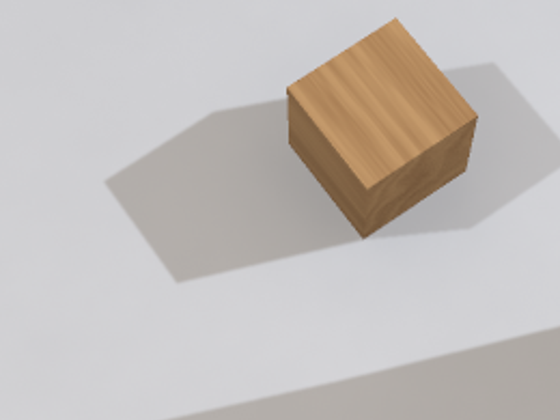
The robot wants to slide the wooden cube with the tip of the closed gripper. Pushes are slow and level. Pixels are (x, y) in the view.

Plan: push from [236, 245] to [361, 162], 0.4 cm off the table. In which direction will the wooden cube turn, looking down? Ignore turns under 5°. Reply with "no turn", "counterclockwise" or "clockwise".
no turn
